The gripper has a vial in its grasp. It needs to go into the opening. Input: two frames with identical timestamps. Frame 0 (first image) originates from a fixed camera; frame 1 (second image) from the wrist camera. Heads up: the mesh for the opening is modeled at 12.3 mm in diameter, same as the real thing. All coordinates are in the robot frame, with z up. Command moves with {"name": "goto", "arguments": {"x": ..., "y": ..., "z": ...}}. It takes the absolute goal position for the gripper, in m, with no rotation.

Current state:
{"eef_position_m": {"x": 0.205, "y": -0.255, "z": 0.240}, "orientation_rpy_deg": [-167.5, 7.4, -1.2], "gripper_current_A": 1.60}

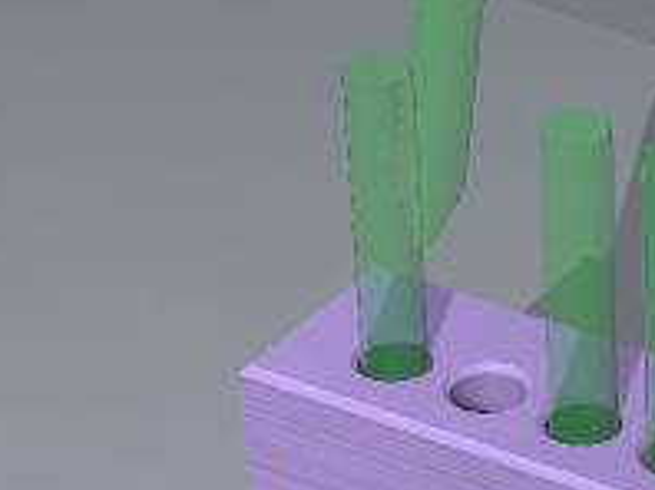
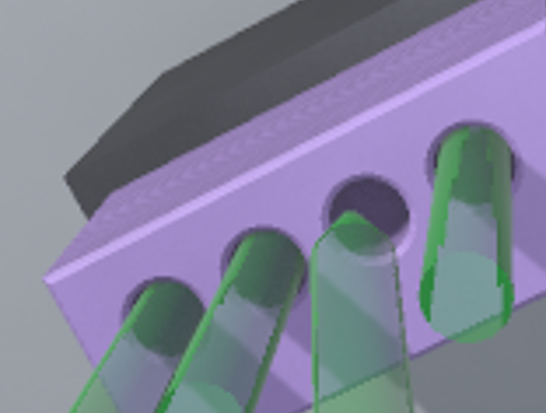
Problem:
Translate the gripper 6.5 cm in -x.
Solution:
{"name": "goto", "arguments": {"x": 0.140, "y": -0.255, "z": 0.240}}
